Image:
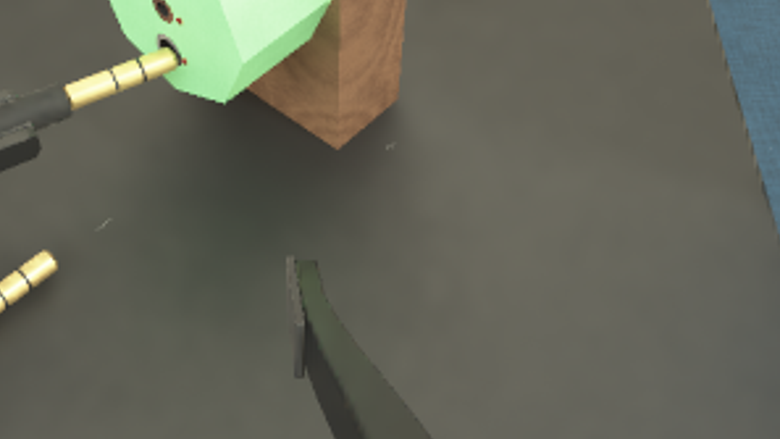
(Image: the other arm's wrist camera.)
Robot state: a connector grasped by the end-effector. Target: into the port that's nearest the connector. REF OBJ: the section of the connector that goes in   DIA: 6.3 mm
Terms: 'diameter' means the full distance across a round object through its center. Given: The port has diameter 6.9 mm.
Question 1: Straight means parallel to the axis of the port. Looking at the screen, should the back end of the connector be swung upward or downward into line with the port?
downward
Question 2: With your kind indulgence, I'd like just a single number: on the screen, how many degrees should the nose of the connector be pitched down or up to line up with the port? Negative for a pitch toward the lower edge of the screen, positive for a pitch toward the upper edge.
+14°
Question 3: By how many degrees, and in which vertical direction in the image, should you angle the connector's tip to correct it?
14° up
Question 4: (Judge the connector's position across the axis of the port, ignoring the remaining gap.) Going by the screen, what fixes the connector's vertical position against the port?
Bring it higher
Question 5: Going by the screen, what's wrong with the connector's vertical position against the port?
It's low
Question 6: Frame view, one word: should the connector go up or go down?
up
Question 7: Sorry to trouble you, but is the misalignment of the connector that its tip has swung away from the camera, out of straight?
No
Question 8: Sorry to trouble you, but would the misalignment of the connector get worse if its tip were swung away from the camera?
No
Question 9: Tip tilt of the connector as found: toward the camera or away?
As found, the tip is tilted 13° toward the camera.
